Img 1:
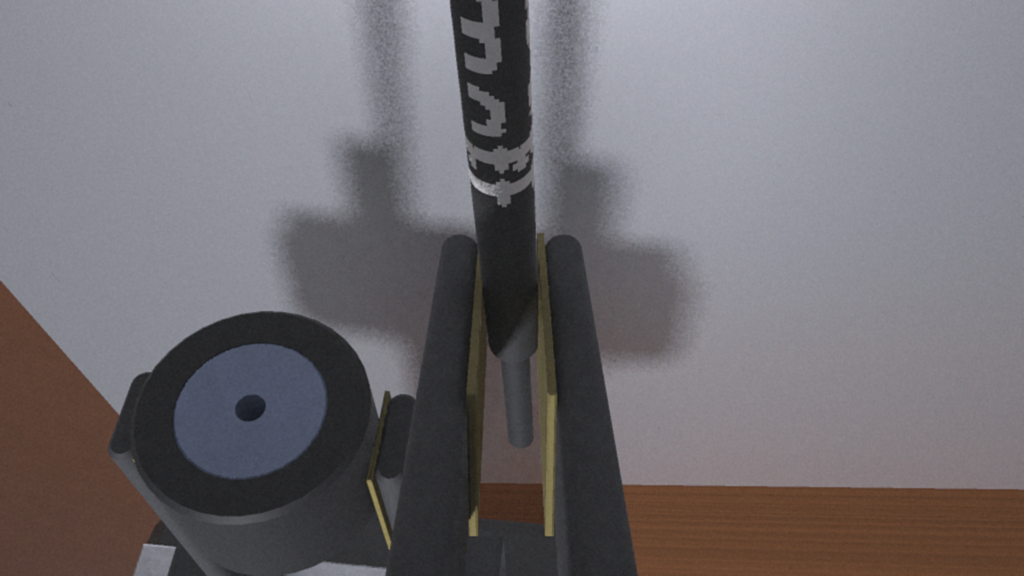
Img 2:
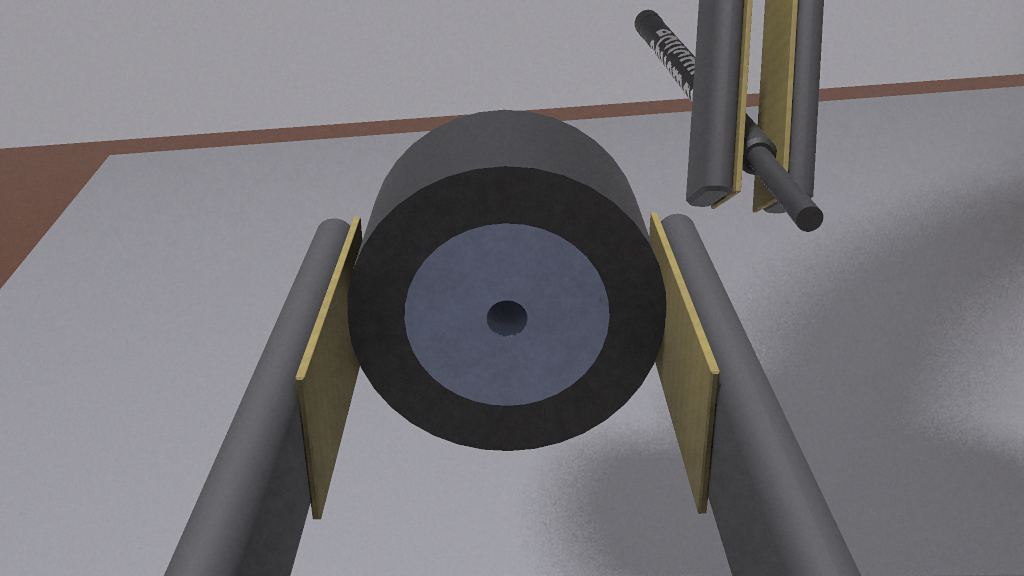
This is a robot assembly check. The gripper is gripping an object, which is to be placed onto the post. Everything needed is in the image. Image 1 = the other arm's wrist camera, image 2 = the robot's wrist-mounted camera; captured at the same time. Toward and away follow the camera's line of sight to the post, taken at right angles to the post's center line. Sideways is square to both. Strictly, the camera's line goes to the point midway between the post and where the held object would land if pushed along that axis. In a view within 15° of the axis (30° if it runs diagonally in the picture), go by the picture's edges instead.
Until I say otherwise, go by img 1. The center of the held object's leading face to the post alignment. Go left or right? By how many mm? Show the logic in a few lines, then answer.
Leading end at (250, 407), post at (520, 436)
Gap along the axis ≈ 0.6 mm
Pushed straight on, it lands at (249, 405)
Its miss has a component of 248.8 px left
Scale that way ≈ 7.47 px/mm
Offset = 248.8 / 7.47 = 33.3 mm
Answer: right, 33.3 mm

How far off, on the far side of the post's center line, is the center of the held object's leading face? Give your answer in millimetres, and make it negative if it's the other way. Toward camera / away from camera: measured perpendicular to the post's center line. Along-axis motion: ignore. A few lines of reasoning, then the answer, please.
Img 1: leading end at (250, 407), post at (520, 436)
Img 2: leading end at (506, 239), post at (809, 219)
Let g be the gap along the axis, d the offset away from img 1's camera, and s the offset to the right in img 1
s ≈ -33.3 mm
In img 1 it looks -6.7 mm out along the axis: 0.44 g - 0.86 d - 0.26 s = -6.7
In img 2 it looks -20.6 mm out along the axis: 0.48 g + 0.34 d + 0.81 s = -20.6
Solving: g = 0.5 mm, d = 18.1 mm
Answer: 18.1

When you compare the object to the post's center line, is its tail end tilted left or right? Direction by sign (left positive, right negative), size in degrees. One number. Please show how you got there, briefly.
Leading end at (250, 407)
20 mm back along its center line: (280, 468)
If it were straight, that would be at (283, 468)
The difference has a component of 3.6 px left
At about 6.66 px/mm, that's 3.6 / 6.66 = 0.5 mm
Its tail end leans asin(0.5 / 20) = 1° that way, so its leading end points right
Answer: 1
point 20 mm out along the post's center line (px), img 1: (525, 495)
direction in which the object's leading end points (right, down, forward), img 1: [-0.01, -0.57, -0.82]
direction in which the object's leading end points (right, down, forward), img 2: [-0.01, -0.43, 0.90]
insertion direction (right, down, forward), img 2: [-0.04, -0.44, 0.90]
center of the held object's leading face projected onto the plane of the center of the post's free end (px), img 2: (505, 238)

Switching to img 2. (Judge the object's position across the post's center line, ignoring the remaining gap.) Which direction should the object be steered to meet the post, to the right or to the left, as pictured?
It should be steered to the right.

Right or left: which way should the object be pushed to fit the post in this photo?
It should be pushed to the right.
